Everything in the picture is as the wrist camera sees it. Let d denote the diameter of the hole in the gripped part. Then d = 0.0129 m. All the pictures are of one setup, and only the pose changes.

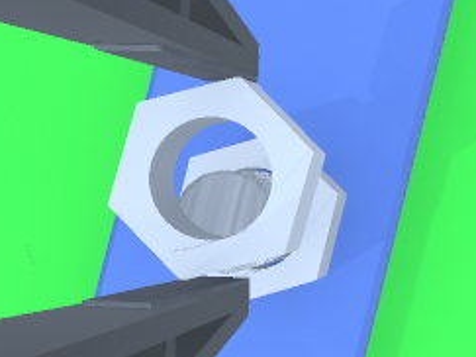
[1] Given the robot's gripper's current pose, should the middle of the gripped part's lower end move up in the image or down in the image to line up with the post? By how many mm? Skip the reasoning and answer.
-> 5 mm down

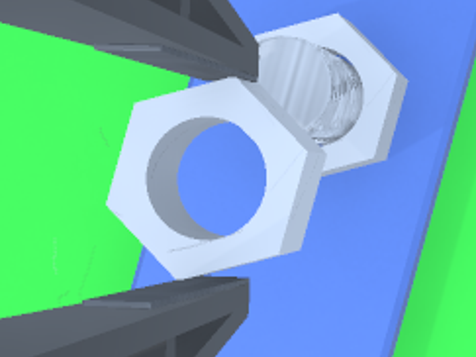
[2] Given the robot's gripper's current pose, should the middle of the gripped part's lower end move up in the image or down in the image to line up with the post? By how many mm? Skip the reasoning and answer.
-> 11 mm up

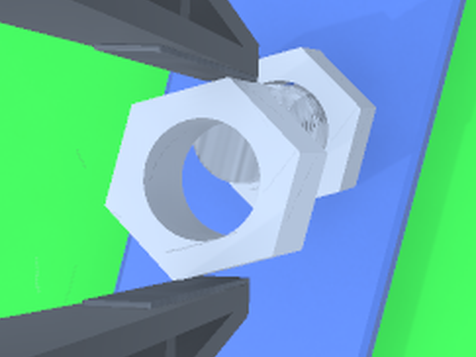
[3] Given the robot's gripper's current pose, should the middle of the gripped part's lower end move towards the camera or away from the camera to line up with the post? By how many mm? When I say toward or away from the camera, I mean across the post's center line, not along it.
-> 0 mm

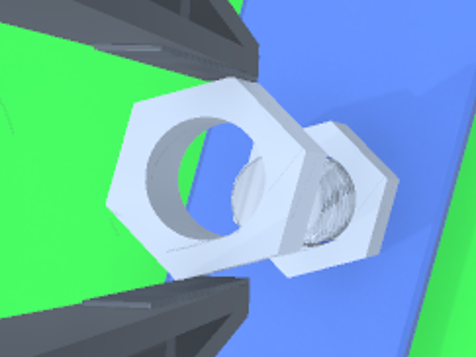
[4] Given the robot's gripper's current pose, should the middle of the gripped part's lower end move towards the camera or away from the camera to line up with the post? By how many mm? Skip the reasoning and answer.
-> 1 mm towards

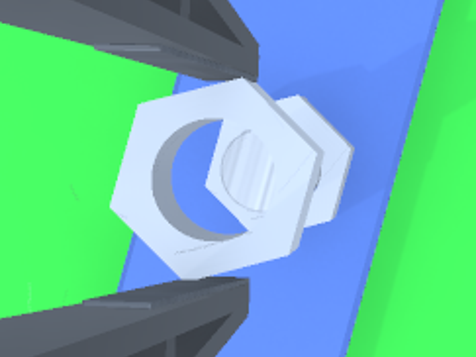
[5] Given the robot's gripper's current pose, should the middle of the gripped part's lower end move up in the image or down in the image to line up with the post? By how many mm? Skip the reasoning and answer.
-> 0 mm

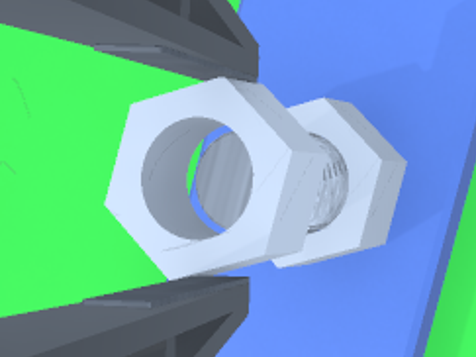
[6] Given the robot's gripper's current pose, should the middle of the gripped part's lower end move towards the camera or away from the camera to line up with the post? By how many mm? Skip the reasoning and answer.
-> 0 mm
